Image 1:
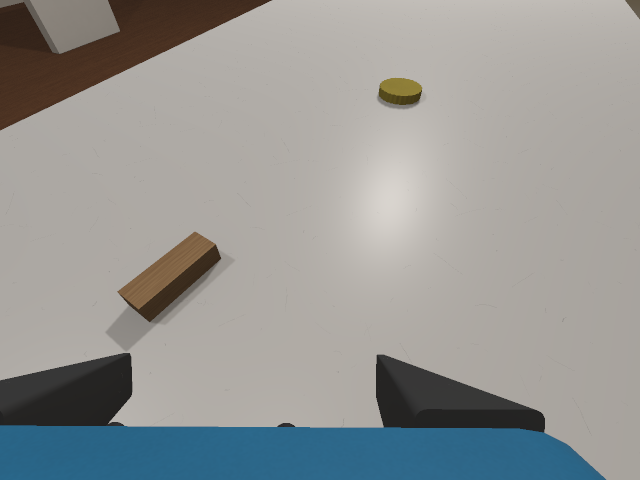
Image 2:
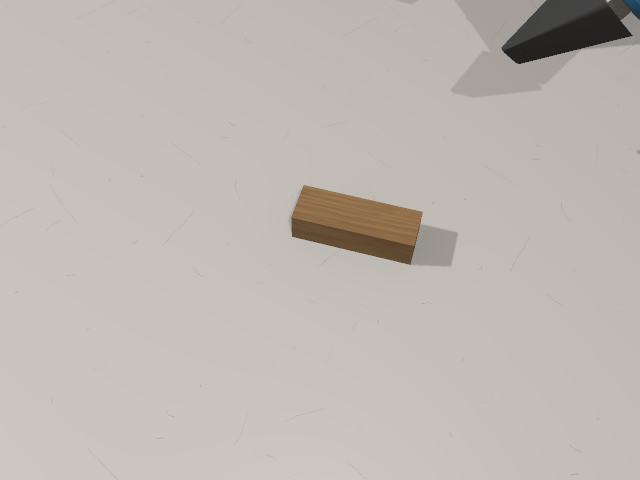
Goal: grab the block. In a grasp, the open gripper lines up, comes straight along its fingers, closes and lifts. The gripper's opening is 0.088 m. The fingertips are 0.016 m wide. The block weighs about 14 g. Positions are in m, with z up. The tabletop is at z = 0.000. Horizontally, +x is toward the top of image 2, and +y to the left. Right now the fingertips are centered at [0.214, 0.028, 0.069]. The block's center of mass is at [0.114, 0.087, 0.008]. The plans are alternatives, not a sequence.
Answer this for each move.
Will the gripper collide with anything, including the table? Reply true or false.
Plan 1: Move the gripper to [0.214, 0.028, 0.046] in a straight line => false
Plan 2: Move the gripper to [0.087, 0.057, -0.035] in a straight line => true
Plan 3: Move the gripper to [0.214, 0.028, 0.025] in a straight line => false
